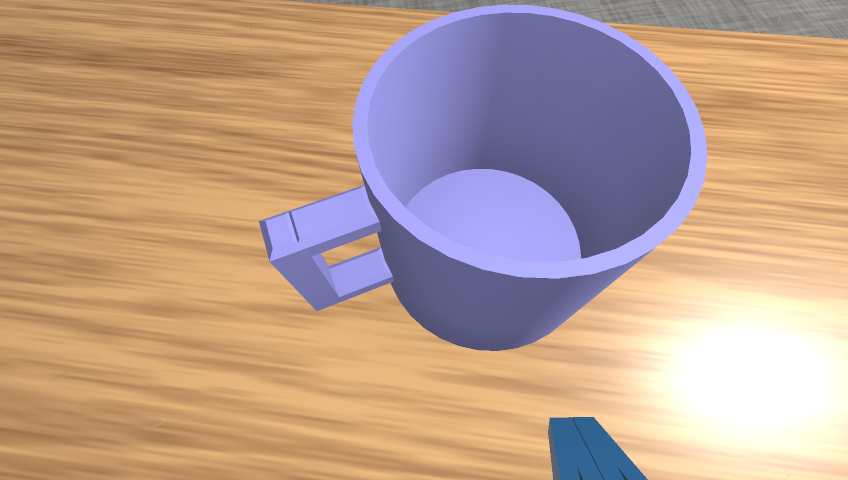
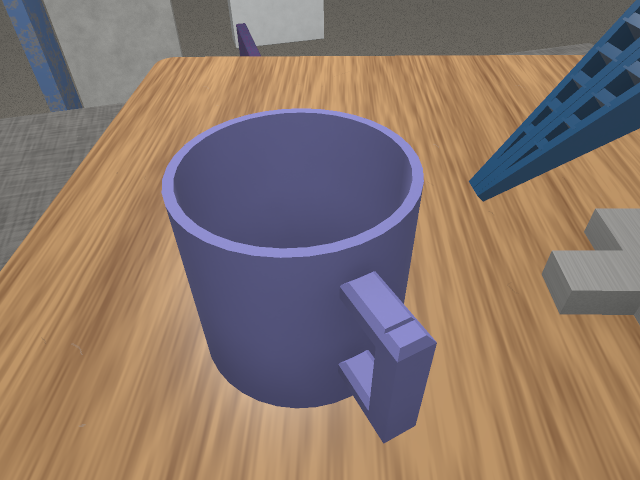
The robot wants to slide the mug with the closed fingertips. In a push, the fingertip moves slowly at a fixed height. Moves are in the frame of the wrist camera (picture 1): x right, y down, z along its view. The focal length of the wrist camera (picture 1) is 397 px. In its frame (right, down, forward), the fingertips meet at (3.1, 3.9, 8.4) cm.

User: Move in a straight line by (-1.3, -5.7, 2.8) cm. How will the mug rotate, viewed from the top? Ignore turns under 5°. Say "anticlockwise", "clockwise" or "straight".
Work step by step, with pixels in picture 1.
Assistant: The push goes from (570, 424) to (490, 177).
In picture 1, it goes mostly up.
The center of mass is at (481, 216). Projected to the push's height, it's at (491, 172).
The push's line passes through the center of mass.
Pushing up, through the center of mass, slides it with almost no turn.
Answer: straight

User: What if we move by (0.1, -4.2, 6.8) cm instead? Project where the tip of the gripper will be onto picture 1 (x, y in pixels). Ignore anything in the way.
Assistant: (509, 233)

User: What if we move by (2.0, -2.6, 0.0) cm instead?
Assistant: (665, 301)
